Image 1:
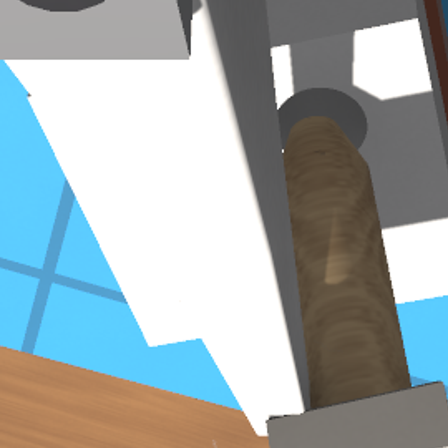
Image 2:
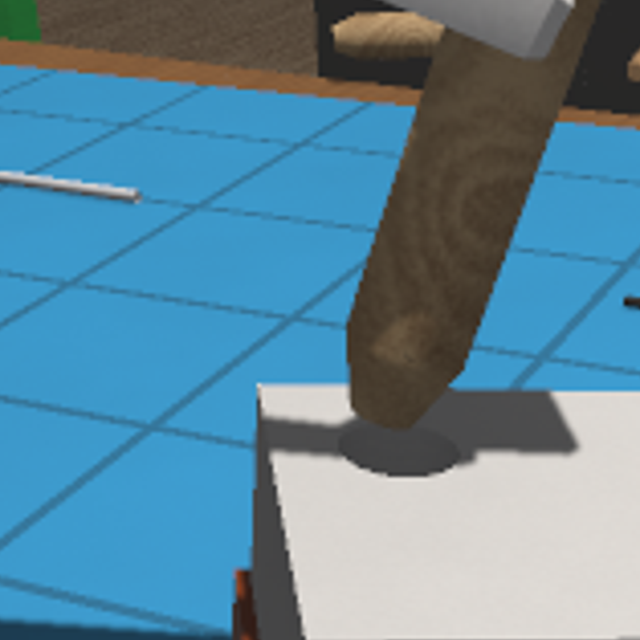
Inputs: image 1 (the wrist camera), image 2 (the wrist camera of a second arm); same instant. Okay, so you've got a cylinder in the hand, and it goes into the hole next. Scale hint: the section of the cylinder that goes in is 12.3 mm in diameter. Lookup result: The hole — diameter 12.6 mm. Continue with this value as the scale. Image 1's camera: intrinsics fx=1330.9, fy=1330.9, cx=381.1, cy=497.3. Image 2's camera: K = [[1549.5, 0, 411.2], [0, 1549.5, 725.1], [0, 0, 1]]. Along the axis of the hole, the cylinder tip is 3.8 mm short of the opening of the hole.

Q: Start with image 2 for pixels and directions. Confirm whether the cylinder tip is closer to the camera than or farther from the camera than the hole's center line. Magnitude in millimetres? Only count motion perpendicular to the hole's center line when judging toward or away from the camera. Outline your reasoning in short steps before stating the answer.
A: Image 2: tip at (381, 415), hole at (398, 449)
Image 1: tip at (314, 132), hole at (320, 127)
Let g be the gap along the axis, d the offset away from image 2's camera, and s the offset to the right in image 2
s ≈ -2.1 mm
In image 2 it looks 3.1 mm out along the axis: 0.9 g + 0.43 d = 3.1
In image 1 it looks -0.8 mm across the axis (right is positive): 1.0 d + 0.03 s = -0.8
Solving: g = 3.8 mm, d = -0.7 mm
Answer: 0.7 mm closer
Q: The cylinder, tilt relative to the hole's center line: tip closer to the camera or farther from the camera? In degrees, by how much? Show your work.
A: If it were straight, the cylinder would be seen about 66° from end-on
It's seen about 73° from end-on
Its back end leans 73 - 66 = 7° farther from the camera, so its tip points closer to the camera
Answer: 7° closer
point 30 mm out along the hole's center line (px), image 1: (324, 284)
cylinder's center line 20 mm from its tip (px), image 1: (337, 260)
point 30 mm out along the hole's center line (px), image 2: (427, 147)
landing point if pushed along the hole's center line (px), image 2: (378, 450)
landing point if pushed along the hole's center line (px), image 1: (313, 114)
